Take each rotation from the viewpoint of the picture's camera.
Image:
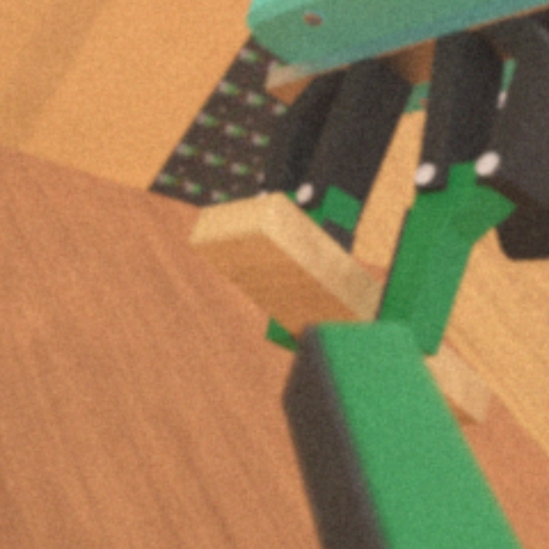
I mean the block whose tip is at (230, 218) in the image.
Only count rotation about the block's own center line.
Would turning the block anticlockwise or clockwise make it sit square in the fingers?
clockwise
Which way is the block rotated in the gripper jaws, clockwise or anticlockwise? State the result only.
anticlockwise
